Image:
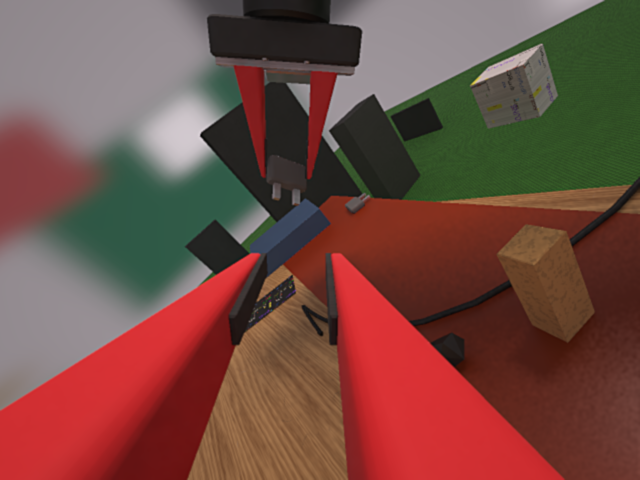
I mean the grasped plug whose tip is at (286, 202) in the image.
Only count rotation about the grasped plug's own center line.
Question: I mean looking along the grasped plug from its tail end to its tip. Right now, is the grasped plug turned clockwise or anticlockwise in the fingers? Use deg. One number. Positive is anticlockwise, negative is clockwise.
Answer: 29
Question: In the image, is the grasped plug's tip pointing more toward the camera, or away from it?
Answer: Toward
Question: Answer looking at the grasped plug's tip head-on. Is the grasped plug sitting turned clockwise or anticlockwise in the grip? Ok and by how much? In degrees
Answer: Clockwise, 29°
